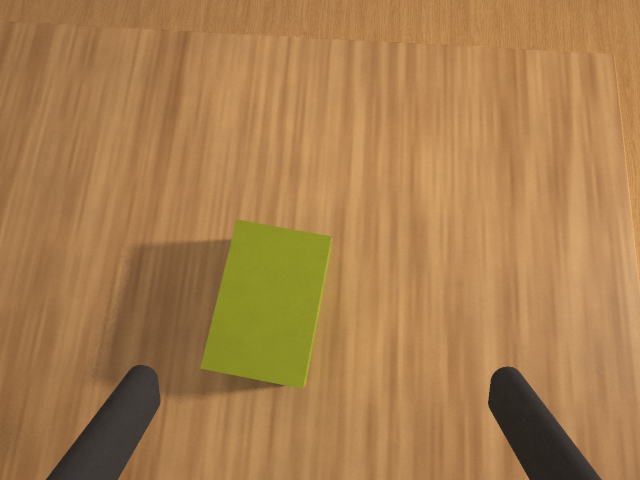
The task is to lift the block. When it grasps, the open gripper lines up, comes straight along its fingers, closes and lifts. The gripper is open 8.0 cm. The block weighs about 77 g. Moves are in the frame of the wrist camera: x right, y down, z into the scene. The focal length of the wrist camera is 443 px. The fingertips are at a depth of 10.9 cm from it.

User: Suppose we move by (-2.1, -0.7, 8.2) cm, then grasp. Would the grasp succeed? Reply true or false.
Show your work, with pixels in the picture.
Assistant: Open fingertips: (180, 306) and (365, 307)
Their height above the table: 2.3 cm
Way in: clear.
The fingers overlap it by 1.4 cm from their tips.
Width at the pads: 4.3 cm
Once gripped, the pads press on it about 10° from head-on.
Weight: about 77 g
Center of mass: (272, 304)
The pads can hold that.
Answer: true

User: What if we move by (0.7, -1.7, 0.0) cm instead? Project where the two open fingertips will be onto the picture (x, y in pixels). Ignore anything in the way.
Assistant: (191, 318) and (515, 319)

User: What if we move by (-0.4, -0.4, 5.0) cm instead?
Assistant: (200, 327) and (422, 328)

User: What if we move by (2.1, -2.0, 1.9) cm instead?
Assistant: (257, 295) and (534, 295)

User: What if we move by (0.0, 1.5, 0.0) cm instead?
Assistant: (161, 446) and (486, 448)
